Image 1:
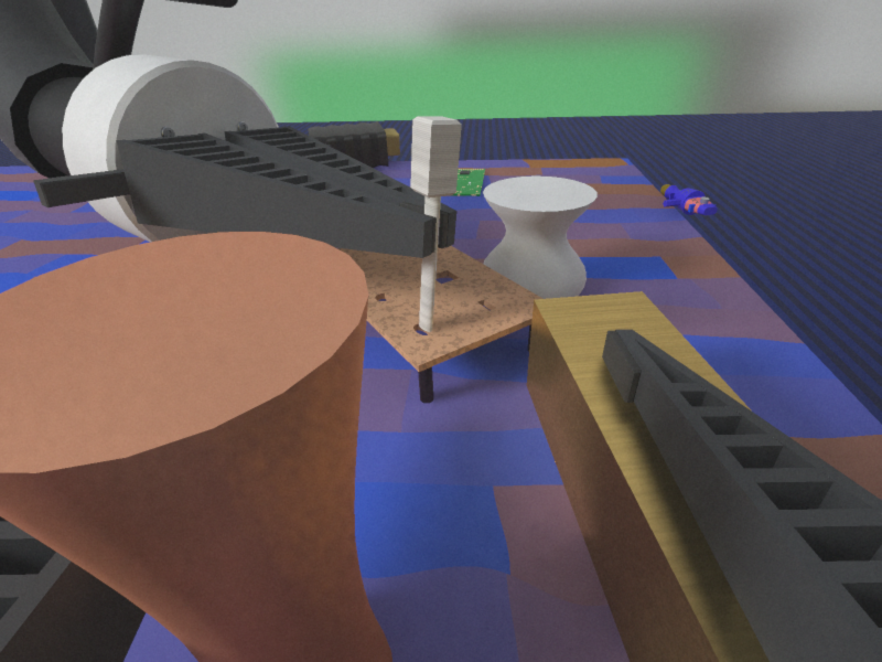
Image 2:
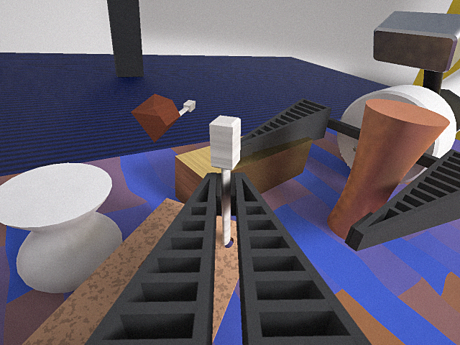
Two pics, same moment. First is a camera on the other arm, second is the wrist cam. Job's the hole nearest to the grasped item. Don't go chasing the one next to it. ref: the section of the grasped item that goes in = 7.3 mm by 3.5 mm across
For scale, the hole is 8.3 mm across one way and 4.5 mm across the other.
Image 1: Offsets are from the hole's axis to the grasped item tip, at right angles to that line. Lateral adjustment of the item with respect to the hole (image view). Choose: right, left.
Left
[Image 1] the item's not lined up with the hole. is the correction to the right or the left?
to the left
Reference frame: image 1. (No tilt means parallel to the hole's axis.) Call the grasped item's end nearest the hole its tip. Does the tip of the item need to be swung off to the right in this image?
Yes.
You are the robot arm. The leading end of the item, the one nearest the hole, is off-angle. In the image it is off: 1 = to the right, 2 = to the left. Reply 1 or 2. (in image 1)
2
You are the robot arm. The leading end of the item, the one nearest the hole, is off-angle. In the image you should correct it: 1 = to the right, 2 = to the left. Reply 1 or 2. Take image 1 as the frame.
1
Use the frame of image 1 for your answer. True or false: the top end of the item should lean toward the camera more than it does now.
True
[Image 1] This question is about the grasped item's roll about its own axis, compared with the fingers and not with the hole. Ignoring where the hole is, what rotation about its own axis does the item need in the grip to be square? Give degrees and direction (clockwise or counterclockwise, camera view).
22° counterclockwise
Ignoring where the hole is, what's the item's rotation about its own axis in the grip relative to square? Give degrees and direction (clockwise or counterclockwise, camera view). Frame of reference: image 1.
22° clockwise
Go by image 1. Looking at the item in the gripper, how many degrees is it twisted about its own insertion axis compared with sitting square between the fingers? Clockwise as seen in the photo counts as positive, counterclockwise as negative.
22°
